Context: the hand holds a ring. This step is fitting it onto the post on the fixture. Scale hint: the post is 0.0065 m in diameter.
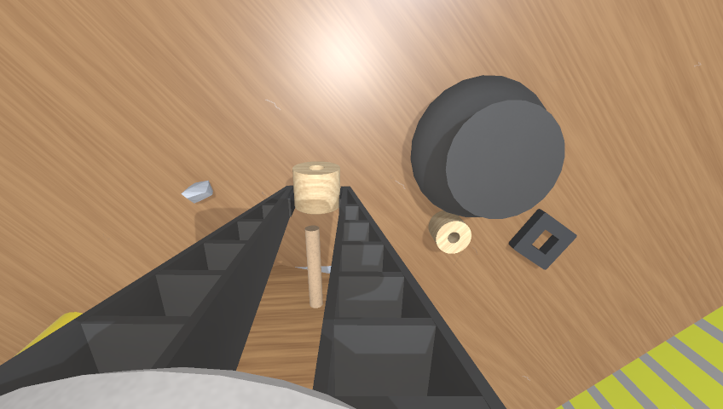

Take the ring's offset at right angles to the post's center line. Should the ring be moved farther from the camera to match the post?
No
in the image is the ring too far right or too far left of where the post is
too far right
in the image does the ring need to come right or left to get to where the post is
left
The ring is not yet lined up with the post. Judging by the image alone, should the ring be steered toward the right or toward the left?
Toward the left
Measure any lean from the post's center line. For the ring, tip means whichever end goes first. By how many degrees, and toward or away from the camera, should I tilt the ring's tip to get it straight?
3 degrees, toward the camera.
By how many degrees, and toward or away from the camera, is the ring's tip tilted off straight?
3 degrees, away from the camera.
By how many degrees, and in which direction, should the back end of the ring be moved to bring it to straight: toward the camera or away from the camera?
3°, away from the camera
